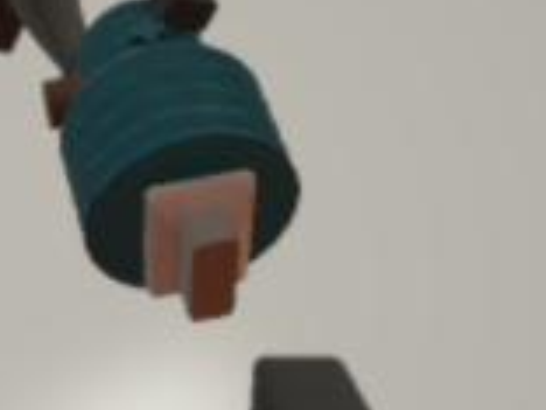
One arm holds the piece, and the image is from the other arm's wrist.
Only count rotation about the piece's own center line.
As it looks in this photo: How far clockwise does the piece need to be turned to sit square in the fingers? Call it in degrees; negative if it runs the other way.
27
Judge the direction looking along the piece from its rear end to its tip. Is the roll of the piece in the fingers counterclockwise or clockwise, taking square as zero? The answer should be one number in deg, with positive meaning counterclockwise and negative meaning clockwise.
-27
